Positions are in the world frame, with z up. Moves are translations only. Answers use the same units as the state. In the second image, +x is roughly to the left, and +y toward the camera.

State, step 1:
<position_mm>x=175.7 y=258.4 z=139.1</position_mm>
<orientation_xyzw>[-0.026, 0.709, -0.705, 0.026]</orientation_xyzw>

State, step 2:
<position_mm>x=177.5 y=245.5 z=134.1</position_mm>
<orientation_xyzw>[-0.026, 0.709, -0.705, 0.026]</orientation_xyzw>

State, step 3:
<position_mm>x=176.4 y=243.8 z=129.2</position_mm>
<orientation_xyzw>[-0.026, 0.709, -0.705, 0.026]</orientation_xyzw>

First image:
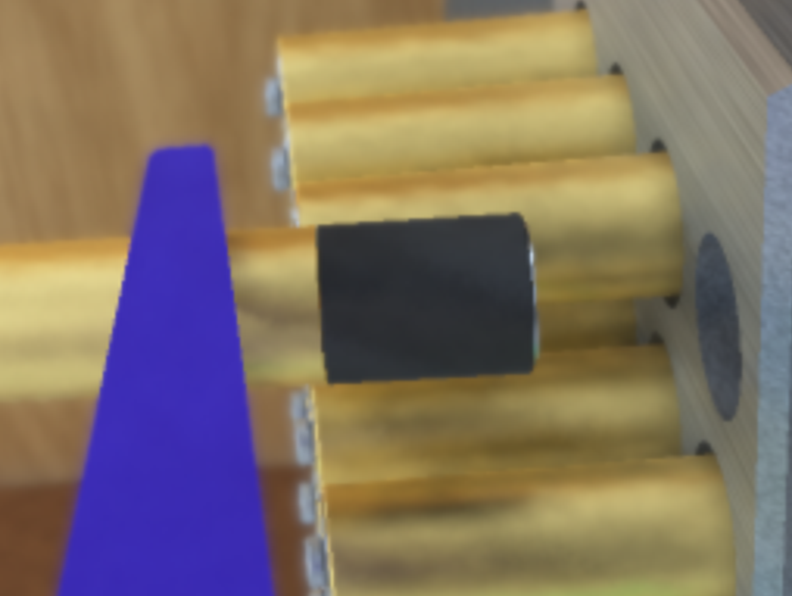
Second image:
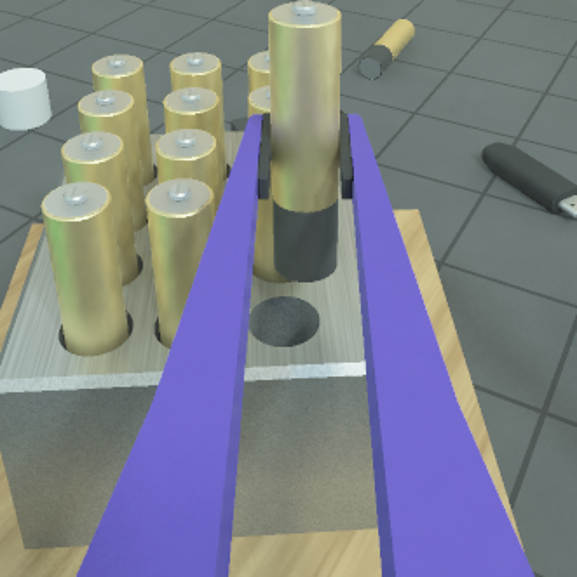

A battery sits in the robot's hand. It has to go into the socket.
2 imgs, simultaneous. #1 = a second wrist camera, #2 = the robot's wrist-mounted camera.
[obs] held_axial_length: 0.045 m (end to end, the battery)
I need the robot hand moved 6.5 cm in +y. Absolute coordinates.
x=176.4 y=308.8 z=129.2
